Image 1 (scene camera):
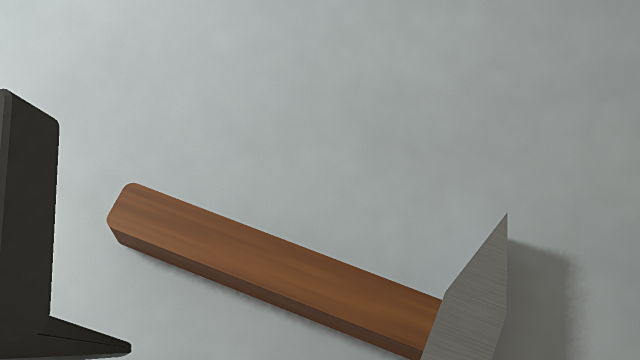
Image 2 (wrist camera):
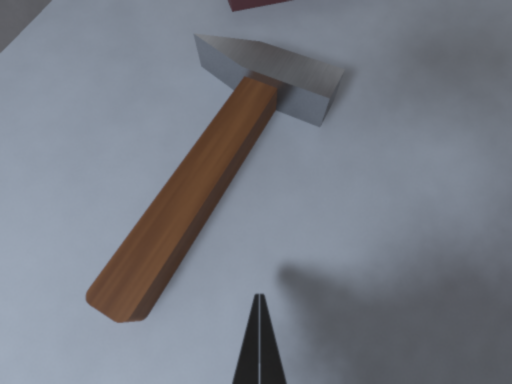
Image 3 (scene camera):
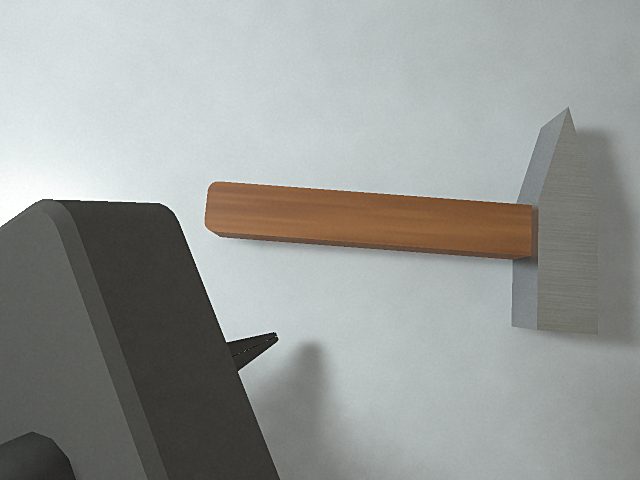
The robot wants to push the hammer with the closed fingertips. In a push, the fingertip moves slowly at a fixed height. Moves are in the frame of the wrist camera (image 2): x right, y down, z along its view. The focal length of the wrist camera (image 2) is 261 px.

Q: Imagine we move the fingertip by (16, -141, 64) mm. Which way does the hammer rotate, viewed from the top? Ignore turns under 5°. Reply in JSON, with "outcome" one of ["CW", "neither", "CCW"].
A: {"outcome": "CCW"}
